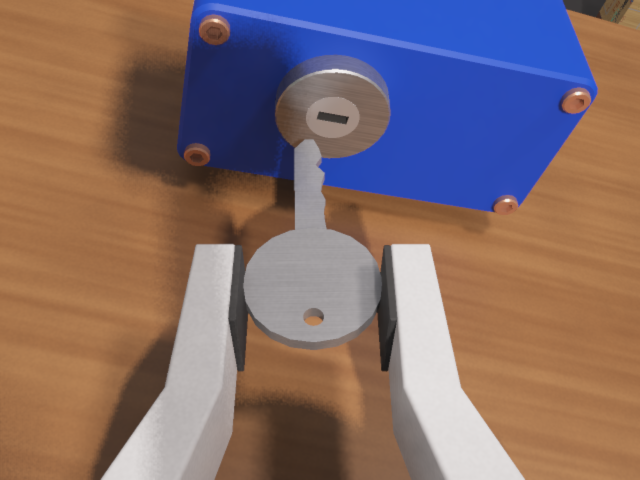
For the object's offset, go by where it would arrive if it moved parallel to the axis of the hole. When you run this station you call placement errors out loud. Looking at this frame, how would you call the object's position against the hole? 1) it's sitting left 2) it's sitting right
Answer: 1

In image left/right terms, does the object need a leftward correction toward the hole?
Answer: No

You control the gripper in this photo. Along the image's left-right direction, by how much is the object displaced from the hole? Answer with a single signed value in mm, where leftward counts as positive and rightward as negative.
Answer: +5.7 mm

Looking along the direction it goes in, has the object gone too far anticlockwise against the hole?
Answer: Yes

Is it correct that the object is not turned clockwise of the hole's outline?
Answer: Yes

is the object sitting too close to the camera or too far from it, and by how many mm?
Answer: too far from the camera, 2.0 mm

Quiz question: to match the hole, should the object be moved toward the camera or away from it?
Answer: Toward it
